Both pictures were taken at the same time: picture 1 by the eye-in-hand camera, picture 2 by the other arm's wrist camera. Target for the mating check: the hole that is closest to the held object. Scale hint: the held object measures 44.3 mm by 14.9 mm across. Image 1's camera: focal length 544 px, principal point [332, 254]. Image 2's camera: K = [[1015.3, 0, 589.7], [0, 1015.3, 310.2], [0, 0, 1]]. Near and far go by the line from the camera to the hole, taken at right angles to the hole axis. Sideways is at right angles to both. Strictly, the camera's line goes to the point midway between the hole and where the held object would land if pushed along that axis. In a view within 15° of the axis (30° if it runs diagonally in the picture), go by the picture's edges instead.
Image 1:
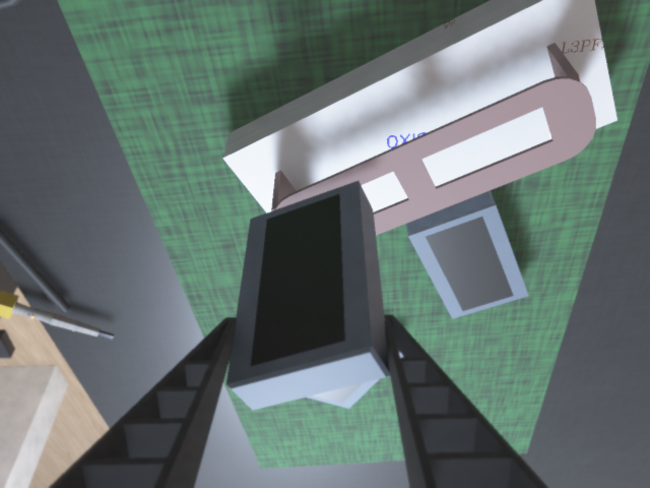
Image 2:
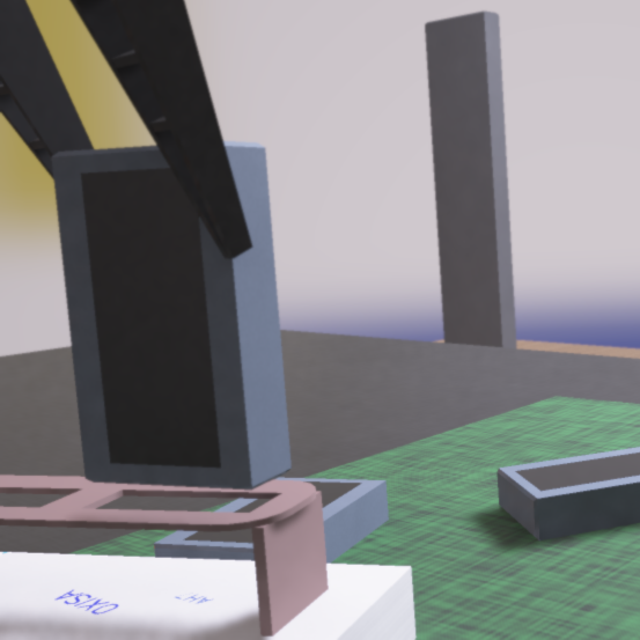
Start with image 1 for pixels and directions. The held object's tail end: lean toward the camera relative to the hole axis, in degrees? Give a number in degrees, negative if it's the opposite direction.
0.0
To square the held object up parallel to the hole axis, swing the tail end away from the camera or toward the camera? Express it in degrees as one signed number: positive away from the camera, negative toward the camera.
0.0
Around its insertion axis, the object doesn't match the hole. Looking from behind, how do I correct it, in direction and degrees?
Counter-clockwise by 4.8°
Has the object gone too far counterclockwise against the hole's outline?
No
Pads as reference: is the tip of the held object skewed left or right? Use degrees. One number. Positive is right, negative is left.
0.0
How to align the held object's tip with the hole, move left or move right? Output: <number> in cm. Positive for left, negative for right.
-1.5
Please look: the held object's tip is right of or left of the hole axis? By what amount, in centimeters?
1.5 cm left
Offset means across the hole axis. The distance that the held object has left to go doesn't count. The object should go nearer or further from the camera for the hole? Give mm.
Further, 6 mm.
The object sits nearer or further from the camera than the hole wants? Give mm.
Nearer, 6 mm.
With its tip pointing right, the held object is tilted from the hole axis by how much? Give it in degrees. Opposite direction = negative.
0.0
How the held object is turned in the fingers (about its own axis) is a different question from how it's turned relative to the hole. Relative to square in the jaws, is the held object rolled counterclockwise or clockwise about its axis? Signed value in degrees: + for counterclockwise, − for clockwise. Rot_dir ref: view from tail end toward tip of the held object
22.8
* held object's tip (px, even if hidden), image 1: [311, 212]
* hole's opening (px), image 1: [349, 207]
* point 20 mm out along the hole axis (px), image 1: [351, 242]
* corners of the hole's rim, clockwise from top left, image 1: [291, 215], [393, 171], [409, 200], [310, 240]
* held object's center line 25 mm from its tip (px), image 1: [310, 258]
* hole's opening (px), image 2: [182, 500]
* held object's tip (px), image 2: [189, 478]
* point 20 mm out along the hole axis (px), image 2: [175, 420]
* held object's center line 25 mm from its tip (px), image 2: [179, 370]
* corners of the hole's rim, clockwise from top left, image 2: [80, 508], [122, 489], [283, 492], [249, 512]
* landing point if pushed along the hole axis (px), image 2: [192, 517]
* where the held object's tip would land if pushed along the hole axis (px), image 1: [311, 197]
